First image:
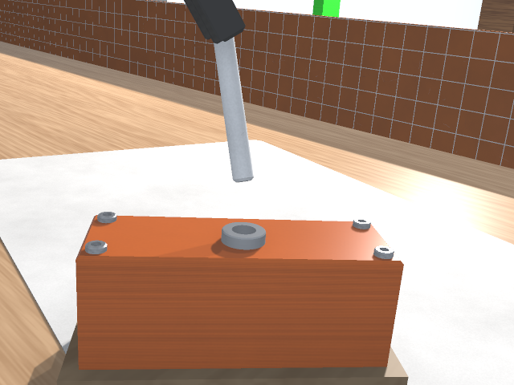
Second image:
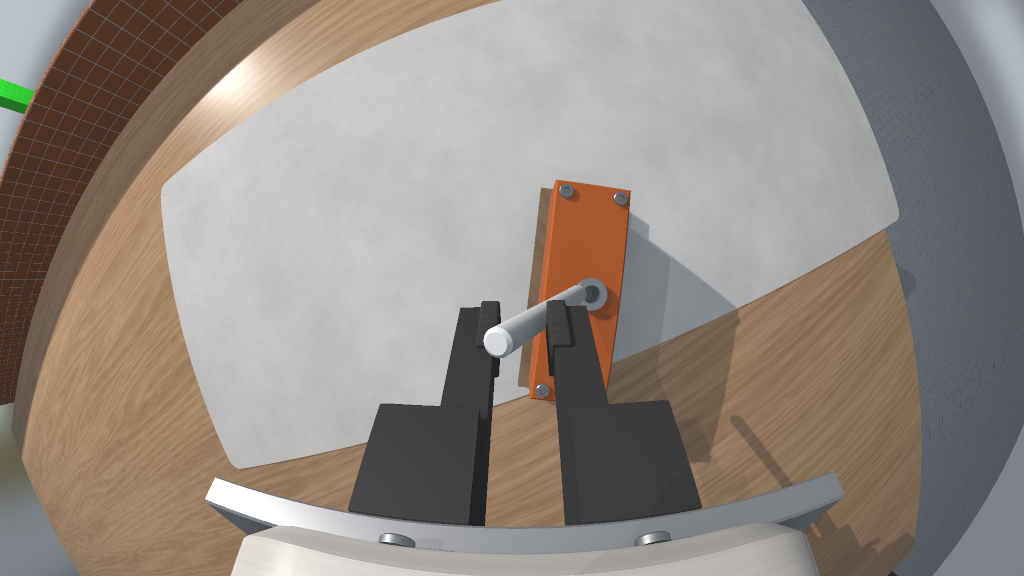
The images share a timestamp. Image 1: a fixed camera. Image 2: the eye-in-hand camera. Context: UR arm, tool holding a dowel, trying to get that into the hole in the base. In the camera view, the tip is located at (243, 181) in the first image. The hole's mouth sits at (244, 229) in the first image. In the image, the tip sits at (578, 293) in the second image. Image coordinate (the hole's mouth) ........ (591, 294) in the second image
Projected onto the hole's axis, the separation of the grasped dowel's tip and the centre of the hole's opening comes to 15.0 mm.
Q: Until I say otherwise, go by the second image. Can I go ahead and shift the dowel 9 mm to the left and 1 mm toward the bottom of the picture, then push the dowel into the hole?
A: Not yet. That move goes the wrong way. Swing the dowel's tail end 22° to the right and 7° toward the top of the picture, pivoting on its tip. Shift the dowel 9 mm to the right and 1 mm toward the bottom of the picture. Then guide it straight in.
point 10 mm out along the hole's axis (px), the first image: (245, 202)
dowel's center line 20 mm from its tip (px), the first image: (235, 125)
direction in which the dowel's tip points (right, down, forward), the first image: [0.14, 0.99, -0.04]
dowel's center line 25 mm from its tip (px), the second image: (561, 304)
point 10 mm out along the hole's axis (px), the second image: (595, 295)
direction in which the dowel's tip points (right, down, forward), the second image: [0.41, -0.13, 0.90]
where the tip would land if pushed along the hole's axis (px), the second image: (573, 292)
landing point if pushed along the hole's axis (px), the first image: (241, 220)

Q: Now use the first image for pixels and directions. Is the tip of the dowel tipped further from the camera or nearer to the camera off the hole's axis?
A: nearer

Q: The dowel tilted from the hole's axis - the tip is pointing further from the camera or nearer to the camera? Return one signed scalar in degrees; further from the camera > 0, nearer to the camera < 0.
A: -20
